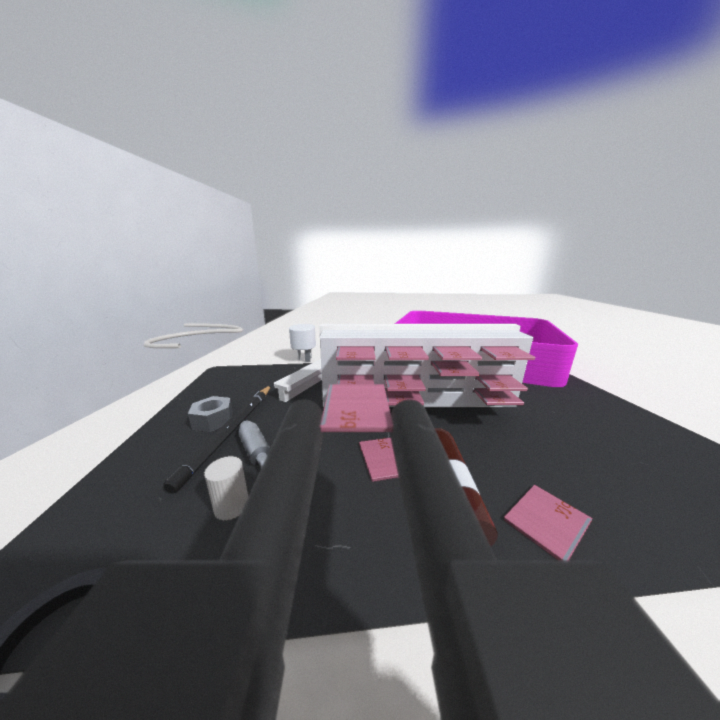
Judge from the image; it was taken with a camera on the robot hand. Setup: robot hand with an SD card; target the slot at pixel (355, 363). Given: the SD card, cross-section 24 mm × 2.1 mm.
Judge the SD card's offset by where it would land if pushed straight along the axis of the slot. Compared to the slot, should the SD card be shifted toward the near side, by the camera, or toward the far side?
Toward the far side, 13.7 mm.

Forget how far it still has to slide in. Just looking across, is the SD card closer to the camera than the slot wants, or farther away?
closer
